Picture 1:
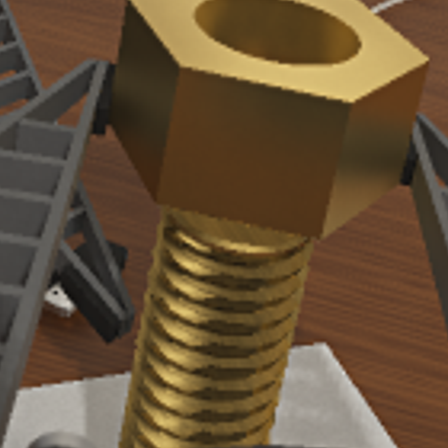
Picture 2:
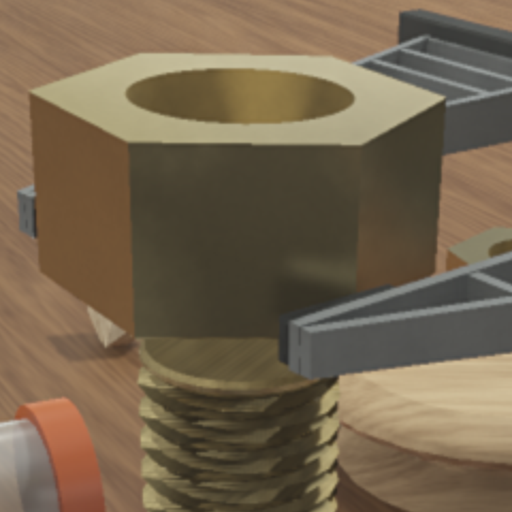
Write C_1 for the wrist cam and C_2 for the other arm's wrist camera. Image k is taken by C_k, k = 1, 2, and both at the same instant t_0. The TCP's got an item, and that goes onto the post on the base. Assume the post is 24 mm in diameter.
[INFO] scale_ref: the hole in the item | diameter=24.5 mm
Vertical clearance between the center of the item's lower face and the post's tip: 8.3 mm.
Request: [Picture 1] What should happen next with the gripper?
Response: It's lined up and straight, so slide it straight on.
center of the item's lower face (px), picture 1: (252, 153)
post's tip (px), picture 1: (242, 202)
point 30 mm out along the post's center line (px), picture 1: (279, 19)
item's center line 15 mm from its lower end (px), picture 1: (270, 61)
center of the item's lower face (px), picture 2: (240, 274)
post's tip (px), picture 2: (240, 342)
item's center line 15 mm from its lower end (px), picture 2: (240, 143)
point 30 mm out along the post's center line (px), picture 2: (239, 82)
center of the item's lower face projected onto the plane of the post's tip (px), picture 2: (240, 342)
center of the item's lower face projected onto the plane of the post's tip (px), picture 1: (242, 202)
